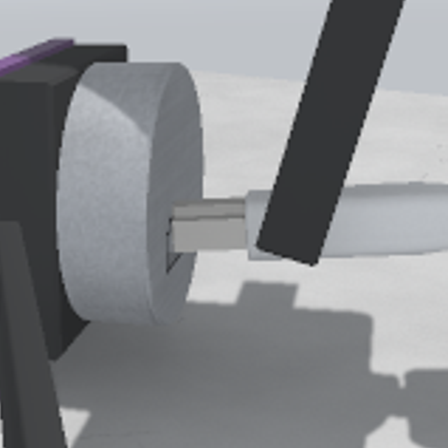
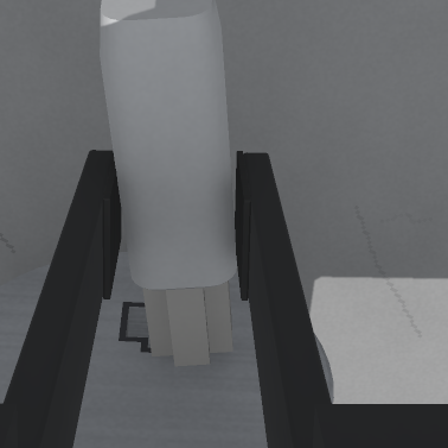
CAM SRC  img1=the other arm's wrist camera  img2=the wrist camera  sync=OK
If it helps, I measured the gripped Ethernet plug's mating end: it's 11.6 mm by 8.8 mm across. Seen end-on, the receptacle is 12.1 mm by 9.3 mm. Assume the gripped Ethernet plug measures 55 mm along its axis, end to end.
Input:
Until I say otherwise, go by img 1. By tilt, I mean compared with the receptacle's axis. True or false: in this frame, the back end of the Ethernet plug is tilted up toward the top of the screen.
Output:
True
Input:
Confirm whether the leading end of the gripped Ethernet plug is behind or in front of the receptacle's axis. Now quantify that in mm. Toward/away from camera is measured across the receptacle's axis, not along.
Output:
in front, 4.9 mm
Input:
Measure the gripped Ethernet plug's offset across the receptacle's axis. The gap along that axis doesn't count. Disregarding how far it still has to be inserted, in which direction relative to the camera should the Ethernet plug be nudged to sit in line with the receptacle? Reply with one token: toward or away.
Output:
away
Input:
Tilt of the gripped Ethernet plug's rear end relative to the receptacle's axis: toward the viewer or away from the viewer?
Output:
away
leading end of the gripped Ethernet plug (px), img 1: [174, 229]
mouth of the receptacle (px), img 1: [173, 244]
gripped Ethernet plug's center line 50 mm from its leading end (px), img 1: [425, 217]
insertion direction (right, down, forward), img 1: [-0.94, -0.06, 0.34]
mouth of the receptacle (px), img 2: [168, 323]
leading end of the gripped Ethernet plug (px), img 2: [192, 339]
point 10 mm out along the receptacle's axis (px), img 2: [171, 269]
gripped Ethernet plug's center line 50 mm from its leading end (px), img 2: [160, 35]
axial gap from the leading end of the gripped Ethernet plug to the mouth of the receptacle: 1.1 mm
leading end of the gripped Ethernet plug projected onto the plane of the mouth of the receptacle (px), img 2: [192, 344]
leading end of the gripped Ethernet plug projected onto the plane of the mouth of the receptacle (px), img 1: [169, 228]
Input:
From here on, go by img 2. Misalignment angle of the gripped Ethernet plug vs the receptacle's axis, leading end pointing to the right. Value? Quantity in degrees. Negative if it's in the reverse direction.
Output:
8
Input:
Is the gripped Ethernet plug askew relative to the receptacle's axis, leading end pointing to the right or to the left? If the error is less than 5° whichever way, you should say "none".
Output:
right
